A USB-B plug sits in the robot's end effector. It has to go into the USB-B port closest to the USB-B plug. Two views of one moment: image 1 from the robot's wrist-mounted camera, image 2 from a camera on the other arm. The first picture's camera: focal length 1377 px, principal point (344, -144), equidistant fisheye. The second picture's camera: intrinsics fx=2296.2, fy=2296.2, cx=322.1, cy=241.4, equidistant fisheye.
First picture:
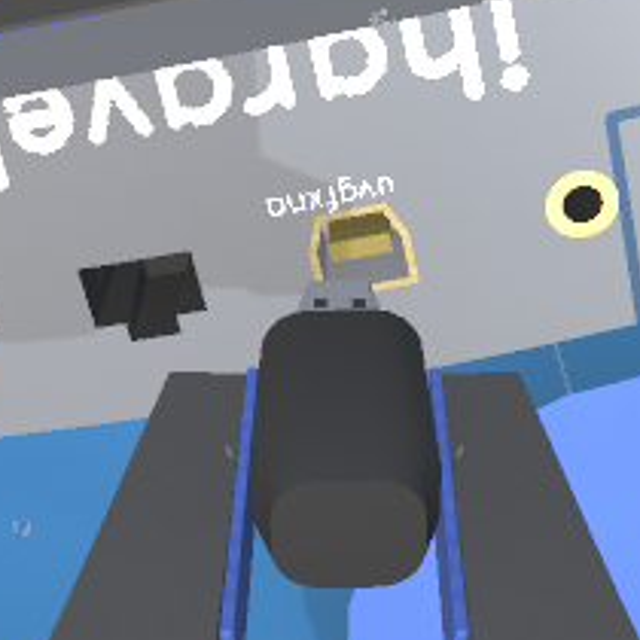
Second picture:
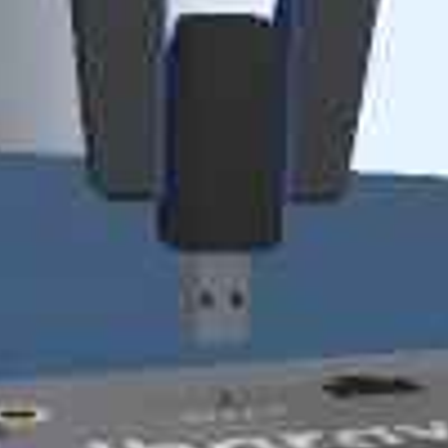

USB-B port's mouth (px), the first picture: (360, 251)
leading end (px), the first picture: (339, 312)
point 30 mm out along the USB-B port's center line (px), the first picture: (369, 410)
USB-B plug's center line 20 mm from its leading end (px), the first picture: (343, 412)
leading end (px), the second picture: (214, 336)
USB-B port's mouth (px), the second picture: (199, 401)
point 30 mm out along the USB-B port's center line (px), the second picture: (207, 153)
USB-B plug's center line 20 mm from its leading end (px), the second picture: (220, 175)
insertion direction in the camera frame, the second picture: [-0.04, 0.98, 0.19]
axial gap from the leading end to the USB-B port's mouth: 7 mm
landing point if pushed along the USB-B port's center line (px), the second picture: (212, 393)
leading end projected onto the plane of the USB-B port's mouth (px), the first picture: (338, 279)
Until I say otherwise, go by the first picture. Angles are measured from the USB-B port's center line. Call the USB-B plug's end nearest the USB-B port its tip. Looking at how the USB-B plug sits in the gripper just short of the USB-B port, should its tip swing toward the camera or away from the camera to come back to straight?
Its tip should swing 3° toward the camera.
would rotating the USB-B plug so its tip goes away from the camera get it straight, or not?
no
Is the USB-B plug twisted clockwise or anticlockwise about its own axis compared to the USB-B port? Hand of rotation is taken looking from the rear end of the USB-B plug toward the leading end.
clockwise
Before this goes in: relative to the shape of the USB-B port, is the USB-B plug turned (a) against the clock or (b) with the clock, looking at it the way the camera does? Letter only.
b
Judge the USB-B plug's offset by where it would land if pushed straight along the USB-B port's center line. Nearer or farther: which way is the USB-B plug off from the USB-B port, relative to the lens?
Farther
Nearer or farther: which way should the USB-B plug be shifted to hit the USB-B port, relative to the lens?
Nearer
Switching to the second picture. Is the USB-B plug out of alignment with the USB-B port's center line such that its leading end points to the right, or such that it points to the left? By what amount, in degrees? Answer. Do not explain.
0°
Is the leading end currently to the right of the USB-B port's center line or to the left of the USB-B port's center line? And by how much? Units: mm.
2 mm right
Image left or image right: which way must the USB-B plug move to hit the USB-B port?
Image left
